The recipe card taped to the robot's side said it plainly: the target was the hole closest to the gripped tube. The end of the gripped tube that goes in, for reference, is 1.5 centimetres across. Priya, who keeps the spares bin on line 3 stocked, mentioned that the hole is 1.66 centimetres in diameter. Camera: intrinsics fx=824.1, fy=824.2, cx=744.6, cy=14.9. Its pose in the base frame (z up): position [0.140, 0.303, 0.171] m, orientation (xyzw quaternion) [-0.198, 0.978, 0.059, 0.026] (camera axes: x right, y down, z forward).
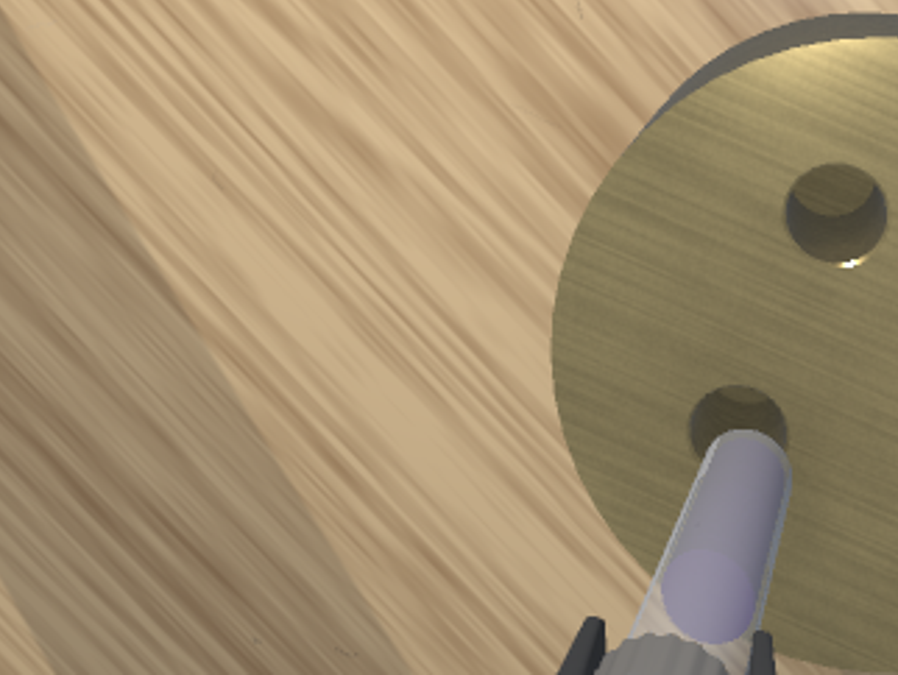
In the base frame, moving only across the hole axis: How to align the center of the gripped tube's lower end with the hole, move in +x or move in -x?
+x
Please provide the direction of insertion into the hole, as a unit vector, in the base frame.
[0.00, 0.00, -1.00]
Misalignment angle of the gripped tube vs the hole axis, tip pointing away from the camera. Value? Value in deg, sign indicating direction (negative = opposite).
3
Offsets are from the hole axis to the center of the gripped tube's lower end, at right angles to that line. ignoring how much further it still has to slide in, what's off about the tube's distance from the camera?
it's too far
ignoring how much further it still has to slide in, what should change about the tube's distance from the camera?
make it closer
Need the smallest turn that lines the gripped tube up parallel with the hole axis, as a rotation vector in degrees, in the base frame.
[-1, -8, 0]
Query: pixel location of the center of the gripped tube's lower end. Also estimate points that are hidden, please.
(748, 470)
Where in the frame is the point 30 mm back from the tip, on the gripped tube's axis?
(705, 603)
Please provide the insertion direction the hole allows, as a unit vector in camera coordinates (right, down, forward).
[0.07, -0.10, 0.99]
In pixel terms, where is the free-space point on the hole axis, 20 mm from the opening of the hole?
(726, 518)
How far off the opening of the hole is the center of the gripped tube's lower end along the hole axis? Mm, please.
2.5 mm
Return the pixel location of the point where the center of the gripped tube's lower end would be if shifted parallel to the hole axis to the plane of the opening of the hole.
(749, 460)
